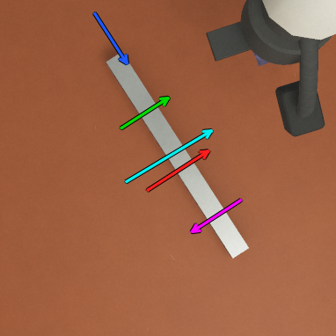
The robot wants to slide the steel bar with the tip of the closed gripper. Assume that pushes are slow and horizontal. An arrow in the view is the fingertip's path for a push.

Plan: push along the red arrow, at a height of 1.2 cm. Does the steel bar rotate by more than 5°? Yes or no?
Yes
